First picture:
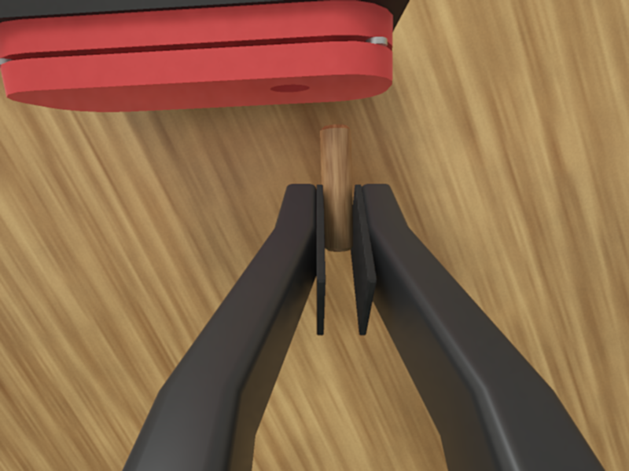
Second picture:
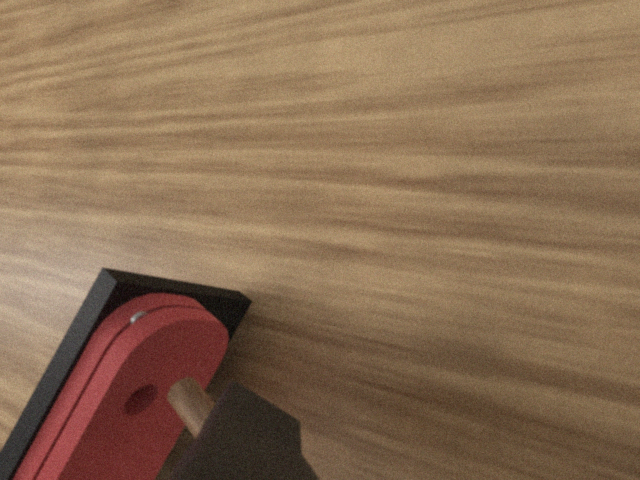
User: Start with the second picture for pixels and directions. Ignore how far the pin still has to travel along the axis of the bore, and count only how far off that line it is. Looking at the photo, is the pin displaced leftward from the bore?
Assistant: No

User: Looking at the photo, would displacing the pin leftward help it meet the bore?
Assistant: Yes

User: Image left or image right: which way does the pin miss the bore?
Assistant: Image right

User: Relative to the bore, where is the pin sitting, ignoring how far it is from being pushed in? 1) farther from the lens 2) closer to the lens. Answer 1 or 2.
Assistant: 2

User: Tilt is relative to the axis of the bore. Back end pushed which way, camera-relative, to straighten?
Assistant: Away from the camera.

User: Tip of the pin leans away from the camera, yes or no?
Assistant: Yes

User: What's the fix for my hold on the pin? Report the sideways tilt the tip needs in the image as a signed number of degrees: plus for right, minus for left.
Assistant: -3°

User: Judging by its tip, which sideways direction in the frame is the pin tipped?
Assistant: Right
